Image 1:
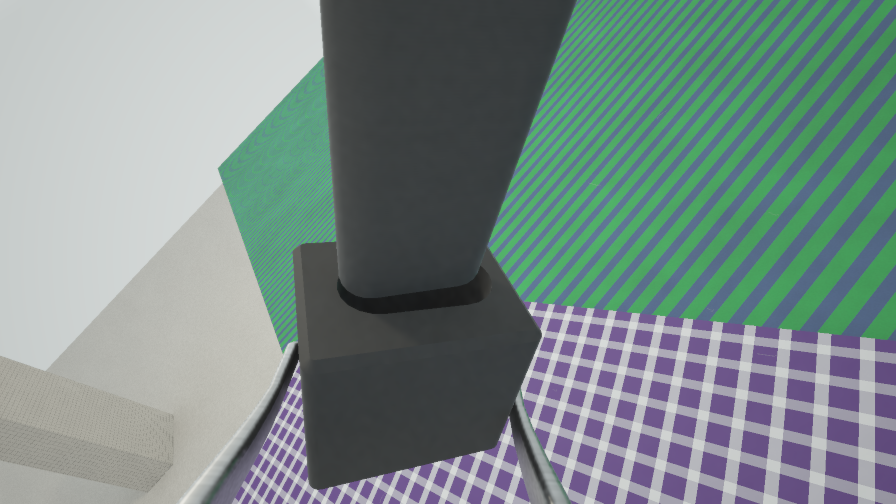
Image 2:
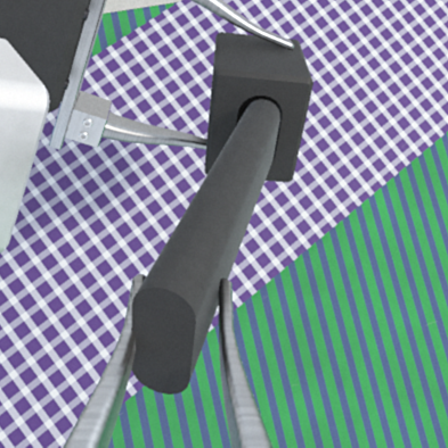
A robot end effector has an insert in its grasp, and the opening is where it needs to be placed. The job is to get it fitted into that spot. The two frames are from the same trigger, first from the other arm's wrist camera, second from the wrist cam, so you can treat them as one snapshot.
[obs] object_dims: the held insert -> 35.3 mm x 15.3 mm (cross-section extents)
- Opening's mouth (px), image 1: (417, 281)
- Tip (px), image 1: (411, 266)
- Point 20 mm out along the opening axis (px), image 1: (427, 215)
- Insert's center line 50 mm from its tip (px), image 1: (440, 79)
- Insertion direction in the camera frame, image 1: [-0.16, 0.79, 0.59]
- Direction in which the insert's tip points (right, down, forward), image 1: [-0.16, 0.61, 0.78]
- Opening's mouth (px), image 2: (256, 135)
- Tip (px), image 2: (259, 136)
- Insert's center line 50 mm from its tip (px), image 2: (233, 191)
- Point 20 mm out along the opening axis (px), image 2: (259, 158)
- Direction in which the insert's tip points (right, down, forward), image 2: [0.24, -0.45, 0.86]
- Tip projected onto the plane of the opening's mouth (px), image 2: (259, 131)
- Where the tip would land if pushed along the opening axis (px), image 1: (409, 280)
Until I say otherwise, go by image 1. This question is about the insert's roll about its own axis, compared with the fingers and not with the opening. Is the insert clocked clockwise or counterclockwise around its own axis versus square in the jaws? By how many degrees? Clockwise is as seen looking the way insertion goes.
Clockwise, 1°
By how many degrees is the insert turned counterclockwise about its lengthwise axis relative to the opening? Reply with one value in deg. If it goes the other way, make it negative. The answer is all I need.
0
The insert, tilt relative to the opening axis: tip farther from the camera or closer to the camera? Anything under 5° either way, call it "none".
Farther
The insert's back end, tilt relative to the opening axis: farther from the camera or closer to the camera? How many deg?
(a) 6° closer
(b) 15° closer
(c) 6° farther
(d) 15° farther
b
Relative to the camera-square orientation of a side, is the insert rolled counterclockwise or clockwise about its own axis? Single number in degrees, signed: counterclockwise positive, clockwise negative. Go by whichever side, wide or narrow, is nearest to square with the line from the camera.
20
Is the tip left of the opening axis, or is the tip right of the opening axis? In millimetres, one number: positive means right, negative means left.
-2
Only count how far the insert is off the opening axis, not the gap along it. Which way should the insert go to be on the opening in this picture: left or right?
right
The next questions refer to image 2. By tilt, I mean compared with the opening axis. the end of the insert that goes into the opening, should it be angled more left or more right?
left
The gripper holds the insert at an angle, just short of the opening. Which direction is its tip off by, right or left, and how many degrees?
Right, 13 degrees
